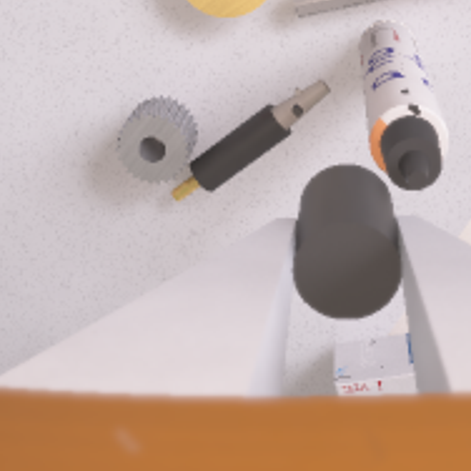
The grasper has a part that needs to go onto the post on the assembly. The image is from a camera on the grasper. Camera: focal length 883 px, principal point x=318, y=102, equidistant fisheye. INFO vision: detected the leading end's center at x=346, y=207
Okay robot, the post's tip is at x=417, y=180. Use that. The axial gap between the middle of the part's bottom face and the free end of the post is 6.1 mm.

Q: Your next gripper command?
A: Tilt the part's back end 2.1° away from the camera, pivoting on its leading end. Shift the part 16 mm right and 1 mm toward the camera. Then push it straight on.
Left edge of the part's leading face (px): x=300, y=212
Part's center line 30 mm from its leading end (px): x=347, y=270
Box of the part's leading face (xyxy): [299, 163, 392, 249]
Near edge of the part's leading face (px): x=340, y=163
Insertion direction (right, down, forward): [0.02, -0.30, 0.95]
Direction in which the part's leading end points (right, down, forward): [0.02, -0.27, 0.96]
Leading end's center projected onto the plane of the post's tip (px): x=345, y=195
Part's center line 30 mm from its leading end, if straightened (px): x=347, y=275
